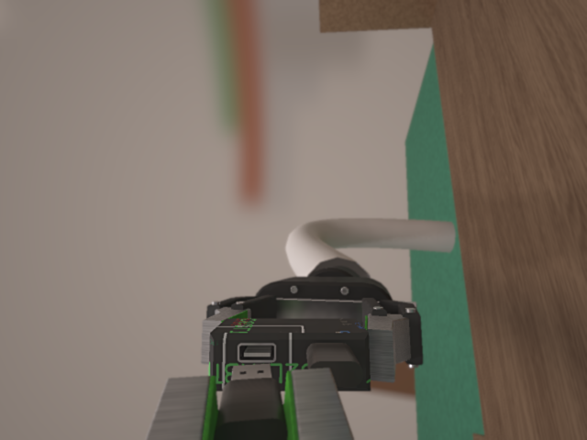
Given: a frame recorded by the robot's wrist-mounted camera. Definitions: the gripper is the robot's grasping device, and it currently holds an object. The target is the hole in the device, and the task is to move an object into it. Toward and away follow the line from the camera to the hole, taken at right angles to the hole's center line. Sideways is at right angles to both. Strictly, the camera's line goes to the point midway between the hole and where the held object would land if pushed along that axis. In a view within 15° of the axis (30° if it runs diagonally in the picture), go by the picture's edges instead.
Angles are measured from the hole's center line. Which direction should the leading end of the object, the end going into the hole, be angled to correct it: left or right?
right

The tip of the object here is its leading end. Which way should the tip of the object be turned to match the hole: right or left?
Right

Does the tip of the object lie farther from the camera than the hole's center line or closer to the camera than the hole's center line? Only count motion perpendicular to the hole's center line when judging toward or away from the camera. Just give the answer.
farther
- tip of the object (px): [251, 371]
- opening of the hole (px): [256, 352]
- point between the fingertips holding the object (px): [251, 396]
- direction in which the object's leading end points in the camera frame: [-0.14, 0.05, 0.99]
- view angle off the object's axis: 24°
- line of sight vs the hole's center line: 19°
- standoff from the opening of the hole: 11 mm
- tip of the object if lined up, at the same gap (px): [252, 364]
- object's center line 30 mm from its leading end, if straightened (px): [231, 423]
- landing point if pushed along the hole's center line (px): [256, 359]
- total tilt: 9°
